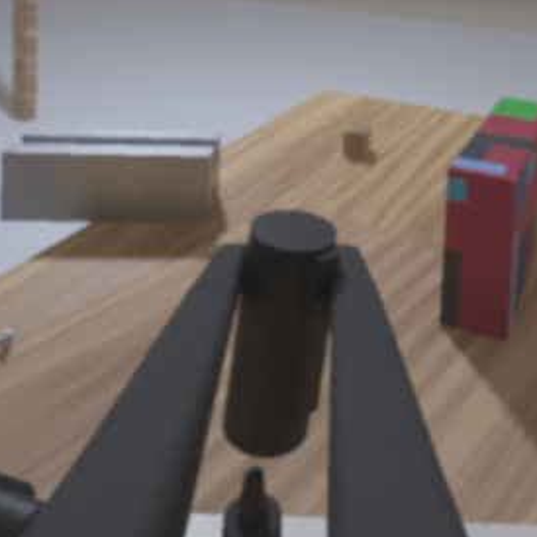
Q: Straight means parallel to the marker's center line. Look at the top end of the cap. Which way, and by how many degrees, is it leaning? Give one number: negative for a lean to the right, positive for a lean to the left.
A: -6°
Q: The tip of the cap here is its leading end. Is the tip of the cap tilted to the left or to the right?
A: The tip is tilted to the left.
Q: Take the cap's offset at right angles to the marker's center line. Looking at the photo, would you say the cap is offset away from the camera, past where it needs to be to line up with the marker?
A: Yes
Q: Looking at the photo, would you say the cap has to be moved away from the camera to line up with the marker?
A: No
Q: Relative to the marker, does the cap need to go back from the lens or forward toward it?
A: Forward toward the lens, 3 mm.
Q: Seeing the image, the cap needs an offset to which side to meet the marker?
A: The left
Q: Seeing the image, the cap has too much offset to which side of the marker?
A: The right
